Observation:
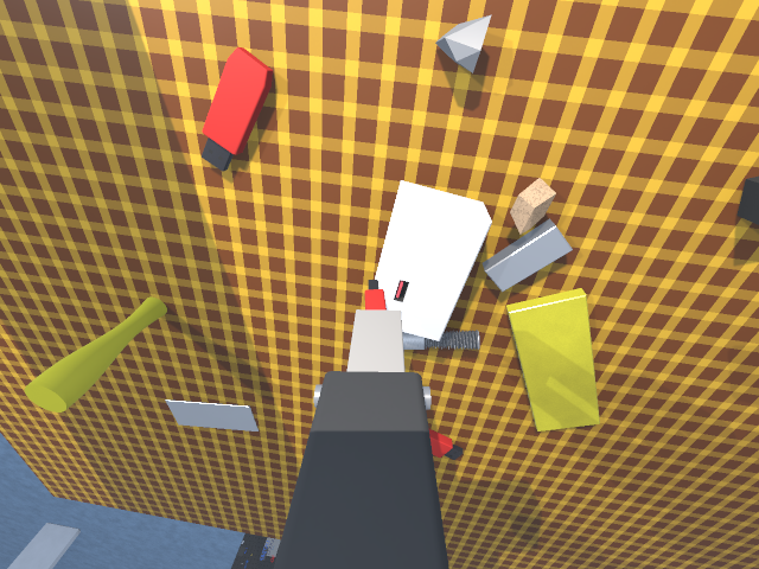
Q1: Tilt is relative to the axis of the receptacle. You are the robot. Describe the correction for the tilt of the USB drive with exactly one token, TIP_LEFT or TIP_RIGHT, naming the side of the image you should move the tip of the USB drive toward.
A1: TIP_RIGHT
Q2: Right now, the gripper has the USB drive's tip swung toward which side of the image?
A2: Left
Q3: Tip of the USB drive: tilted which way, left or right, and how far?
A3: 11° to the left
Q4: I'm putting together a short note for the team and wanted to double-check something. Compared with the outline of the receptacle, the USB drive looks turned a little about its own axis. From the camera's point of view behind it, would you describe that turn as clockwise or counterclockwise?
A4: Counterclockwise
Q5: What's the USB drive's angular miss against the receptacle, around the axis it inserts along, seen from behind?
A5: 13 degrees counterclockwise
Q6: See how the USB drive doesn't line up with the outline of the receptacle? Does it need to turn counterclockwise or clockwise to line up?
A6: clockwise
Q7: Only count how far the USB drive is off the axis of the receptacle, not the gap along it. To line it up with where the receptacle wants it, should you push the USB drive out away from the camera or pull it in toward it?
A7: Push out
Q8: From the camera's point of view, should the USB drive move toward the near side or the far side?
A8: Toward the far side.
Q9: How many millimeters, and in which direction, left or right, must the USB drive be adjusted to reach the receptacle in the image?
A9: 13 mm, right
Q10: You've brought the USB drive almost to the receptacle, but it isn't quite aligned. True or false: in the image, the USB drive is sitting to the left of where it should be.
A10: True
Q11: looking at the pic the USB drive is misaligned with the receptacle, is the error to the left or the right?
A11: to the left
